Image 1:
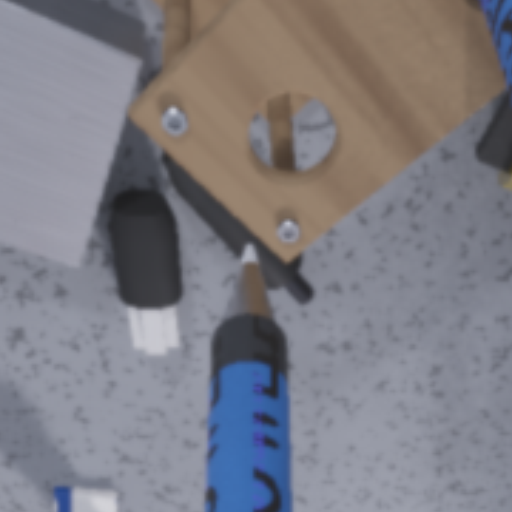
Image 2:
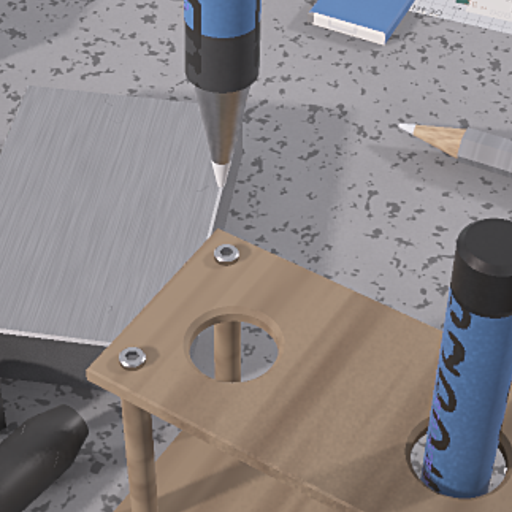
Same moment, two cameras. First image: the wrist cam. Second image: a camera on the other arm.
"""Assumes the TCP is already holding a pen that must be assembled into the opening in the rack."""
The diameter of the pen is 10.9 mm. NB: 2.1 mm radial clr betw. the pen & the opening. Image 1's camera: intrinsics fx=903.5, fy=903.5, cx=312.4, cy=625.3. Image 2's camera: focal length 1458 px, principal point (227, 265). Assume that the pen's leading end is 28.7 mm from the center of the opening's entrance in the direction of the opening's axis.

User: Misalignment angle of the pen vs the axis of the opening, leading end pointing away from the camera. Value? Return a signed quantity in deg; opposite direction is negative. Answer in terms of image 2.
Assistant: -2

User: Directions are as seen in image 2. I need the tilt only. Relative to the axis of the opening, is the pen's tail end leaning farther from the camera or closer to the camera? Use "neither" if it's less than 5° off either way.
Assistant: neither

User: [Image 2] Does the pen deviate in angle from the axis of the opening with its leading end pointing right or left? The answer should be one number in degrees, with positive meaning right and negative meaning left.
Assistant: -1

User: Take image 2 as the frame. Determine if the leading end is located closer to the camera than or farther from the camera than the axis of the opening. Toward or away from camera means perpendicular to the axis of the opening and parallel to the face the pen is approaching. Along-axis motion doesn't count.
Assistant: Farther

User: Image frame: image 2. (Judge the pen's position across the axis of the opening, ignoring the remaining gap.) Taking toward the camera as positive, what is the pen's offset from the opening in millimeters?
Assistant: -8 mm
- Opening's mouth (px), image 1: (292, 140)
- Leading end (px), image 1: (249, 247)
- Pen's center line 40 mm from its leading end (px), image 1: (249, 437)
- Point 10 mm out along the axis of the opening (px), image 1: (296, 175)
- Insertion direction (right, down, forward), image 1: [-0.06, -0.86, 0.51]
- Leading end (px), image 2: (221, 185)
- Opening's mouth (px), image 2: (233, 343)
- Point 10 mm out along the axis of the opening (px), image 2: (233, 303)
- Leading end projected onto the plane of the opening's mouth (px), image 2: (222, 308)
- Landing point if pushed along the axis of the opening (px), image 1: (245, 139)

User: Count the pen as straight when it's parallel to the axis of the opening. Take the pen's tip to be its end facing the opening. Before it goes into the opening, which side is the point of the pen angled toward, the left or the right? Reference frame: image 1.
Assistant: It's angled toward the right.

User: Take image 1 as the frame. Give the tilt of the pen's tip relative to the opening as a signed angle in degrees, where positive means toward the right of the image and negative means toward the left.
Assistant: +2°
